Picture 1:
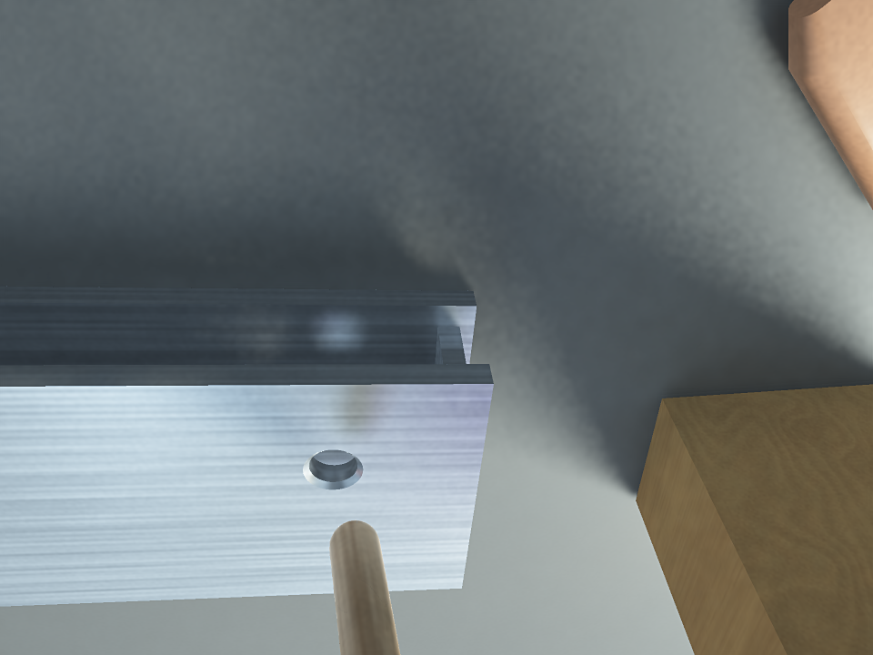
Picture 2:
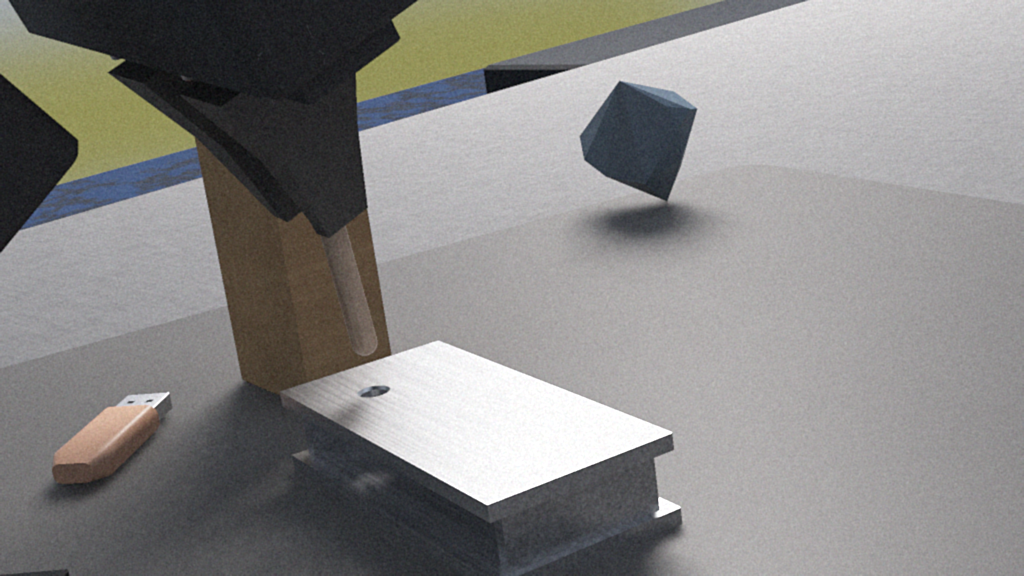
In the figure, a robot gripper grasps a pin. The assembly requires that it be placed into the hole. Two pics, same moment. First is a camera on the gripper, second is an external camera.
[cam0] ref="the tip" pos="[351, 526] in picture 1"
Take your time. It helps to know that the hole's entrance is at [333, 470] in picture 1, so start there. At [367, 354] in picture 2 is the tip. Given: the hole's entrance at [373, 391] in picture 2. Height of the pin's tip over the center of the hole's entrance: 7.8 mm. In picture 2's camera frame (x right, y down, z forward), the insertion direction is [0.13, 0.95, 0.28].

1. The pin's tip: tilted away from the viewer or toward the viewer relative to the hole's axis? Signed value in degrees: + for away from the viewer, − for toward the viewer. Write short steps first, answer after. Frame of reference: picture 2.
If it were straight, the pin would be seen about 72° from end-on
It's seen about 78° from end-on
Its tail end leans 78 - 72 = 6° away from the viewer, so its tip points toward the viewer
Answer: -6

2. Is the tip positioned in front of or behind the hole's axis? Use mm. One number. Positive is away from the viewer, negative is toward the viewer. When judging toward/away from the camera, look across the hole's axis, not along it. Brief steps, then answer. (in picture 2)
Picture 2: tip at [367, 354], hole at [373, 391]
Picture 1: tip at [351, 526], hole at [333, 470]
Let g be the gap along the axis, d the offset away from picture 2's camera, and s the offset to the right in picture 2
s ≈ 0.1 mm
In picture 2 it looks 8.3 mm out along the axis: 0.95 g + 0.33 d = 8.3
In picture 1 it looks 2.5 mm across the axis (right is positive): 0.93 d - 0.36 s = 2.5
Solving: g = 7.8 mm, d = 2.7 mm
Answer: 2.7

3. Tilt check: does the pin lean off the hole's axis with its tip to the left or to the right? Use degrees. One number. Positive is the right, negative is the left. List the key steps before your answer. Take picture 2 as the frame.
Tip at [367, 354]
20 mm back along its center line: [343, 269]
If it were straight, that would be at [353, 268]
The difference has a component of 9.3 px to the left
At about 4.58 px/mm, that's 9.3 / 4.58 = 2.0 mm
Its tail end leans asin(2.0 / 20) = 6° that way, so its tip points to the right
Answer: 6
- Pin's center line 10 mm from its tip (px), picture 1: [362, 599]
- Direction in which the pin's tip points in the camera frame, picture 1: [-0.22, -0.57, 0.79]
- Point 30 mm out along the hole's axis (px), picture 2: [351, 262]
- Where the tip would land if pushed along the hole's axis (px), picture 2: [373, 387]
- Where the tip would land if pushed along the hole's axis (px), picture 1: [352, 476]

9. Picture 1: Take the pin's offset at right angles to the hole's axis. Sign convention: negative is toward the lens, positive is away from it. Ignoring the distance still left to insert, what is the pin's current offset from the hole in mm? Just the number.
1.1

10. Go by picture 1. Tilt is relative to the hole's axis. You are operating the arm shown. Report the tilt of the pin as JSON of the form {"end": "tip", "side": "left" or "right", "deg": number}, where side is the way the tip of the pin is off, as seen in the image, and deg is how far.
{"end": "tip", "side": "left", "deg": 7}

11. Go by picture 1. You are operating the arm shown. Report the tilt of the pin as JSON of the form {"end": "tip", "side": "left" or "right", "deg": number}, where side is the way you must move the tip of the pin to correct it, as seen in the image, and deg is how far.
{"end": "tip", "side": "right", "deg": 7}
